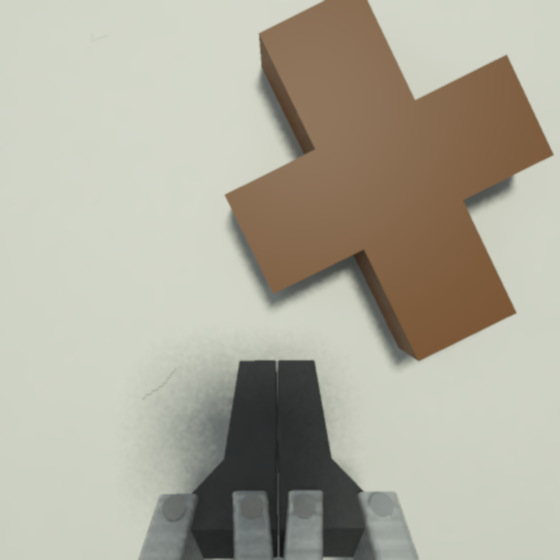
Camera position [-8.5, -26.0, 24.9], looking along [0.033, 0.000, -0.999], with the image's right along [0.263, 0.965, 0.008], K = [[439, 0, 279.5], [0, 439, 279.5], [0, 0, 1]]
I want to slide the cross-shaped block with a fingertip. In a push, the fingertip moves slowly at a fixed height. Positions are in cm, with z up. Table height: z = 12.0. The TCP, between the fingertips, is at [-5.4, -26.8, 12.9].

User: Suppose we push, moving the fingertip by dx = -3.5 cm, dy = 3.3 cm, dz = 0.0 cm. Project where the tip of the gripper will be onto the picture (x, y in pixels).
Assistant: [361, 227]

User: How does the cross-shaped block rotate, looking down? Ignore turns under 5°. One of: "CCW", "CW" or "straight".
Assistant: straight

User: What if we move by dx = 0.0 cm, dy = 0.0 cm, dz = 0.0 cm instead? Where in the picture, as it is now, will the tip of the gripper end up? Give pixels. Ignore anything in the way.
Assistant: [277, 382]

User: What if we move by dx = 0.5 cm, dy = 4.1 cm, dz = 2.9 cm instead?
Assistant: [474, 389]

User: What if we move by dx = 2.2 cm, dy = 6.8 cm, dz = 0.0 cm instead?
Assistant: [536, 395]
